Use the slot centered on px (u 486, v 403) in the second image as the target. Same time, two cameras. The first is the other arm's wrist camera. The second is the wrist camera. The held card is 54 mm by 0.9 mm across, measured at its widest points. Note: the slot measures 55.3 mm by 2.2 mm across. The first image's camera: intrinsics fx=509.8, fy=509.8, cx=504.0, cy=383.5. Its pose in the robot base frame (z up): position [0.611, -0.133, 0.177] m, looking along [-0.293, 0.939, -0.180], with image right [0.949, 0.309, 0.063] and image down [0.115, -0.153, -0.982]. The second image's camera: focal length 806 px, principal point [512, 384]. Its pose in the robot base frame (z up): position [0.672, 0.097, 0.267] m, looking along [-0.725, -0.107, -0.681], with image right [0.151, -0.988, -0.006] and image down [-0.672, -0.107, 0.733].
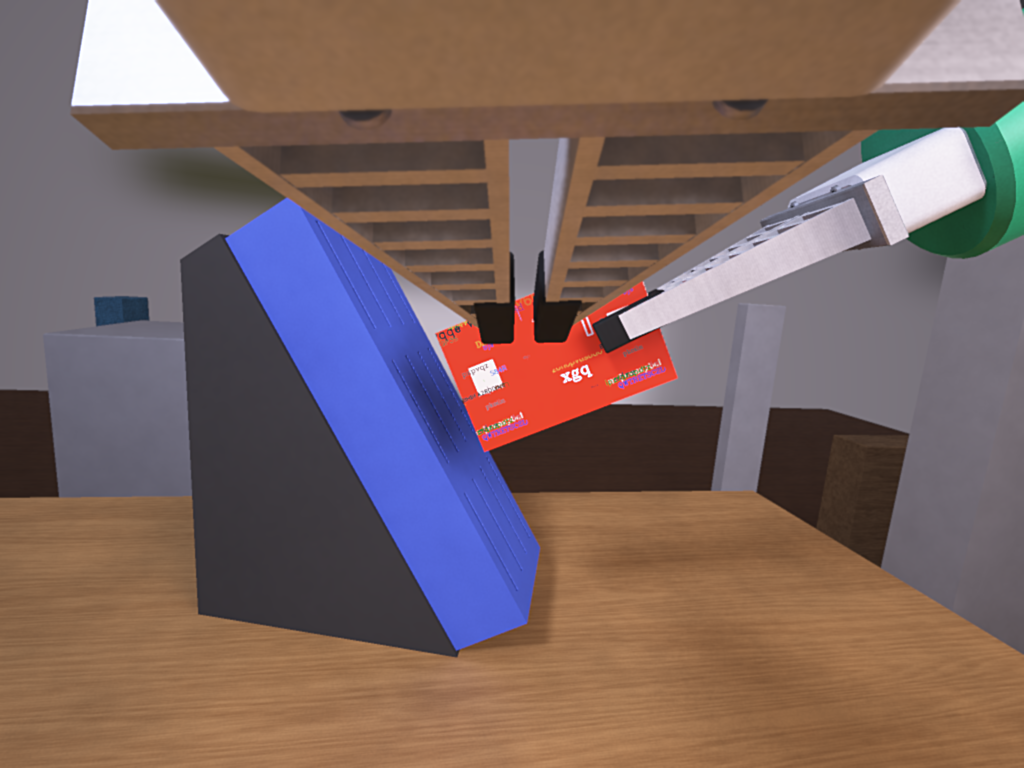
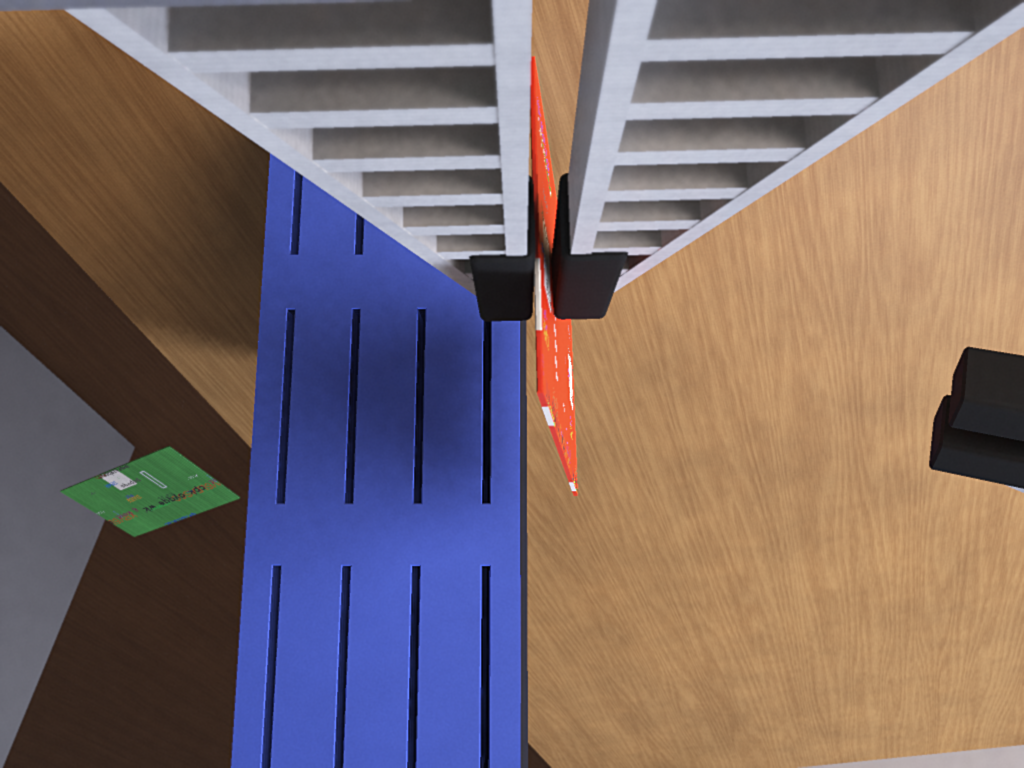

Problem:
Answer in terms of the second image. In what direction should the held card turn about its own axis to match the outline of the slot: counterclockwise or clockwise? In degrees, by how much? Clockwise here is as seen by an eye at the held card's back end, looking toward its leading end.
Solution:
1° clockwise
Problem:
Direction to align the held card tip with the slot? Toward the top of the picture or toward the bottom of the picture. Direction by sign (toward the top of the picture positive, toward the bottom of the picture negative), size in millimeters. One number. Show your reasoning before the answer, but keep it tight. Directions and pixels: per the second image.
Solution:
Leading end at [571, 386], slot at [486, 403]
Gap along the axis ≈ 28.3 mm
Pushed straight in, it lands at [565, 405]
Its miss has a component of 2.5 px toward the bottom of the picture
Scale that way ≈ 3.53 px/mm
Offset = 2.5 / 3.53 = 0.7 mm
Answer: 0.7
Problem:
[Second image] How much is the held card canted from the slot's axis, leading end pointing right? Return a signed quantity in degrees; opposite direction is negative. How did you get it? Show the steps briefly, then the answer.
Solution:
Leading end at [571, 386]
50 mm back along its center line: [555, 308]
If it were straight, that would be at [588, 333]
The difference has a component of 32.3 px left
At about 5.41 px/mm, that's 32.3 / 5.41 = 6.0 mm
Its back end leans asin(6.0 / 50) = 7° that way, so its leading end points right
Answer: 7
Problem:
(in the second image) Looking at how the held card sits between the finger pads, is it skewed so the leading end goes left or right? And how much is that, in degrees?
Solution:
7° right
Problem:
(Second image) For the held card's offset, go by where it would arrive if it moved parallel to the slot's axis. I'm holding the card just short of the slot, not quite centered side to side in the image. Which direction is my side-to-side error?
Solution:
Rightward.
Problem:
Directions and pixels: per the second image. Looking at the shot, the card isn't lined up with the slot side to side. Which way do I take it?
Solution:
Left
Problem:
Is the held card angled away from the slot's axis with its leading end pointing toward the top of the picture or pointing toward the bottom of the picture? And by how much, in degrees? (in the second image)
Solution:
6° down
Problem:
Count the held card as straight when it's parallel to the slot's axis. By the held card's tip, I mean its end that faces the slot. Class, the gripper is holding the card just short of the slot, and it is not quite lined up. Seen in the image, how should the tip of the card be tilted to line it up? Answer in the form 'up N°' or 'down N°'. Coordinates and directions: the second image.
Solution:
up 6°
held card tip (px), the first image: [460, 393]
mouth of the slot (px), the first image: [420, 412]
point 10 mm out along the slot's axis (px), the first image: [438, 402]
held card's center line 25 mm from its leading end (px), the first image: [515, 371]
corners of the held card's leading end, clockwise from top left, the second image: [566, 290], [569, 289], [577, 490], [573, 490]
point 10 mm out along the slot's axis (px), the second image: [485, 397]
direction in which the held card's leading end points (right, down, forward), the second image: [0.13, 0.29, 0.95]
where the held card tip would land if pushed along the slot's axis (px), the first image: [403, 421]
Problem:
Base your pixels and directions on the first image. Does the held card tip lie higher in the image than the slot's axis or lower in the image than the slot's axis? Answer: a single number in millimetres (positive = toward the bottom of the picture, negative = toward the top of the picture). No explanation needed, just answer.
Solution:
0.6
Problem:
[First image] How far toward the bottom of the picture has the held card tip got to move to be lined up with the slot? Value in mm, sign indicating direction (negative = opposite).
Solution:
-0.6
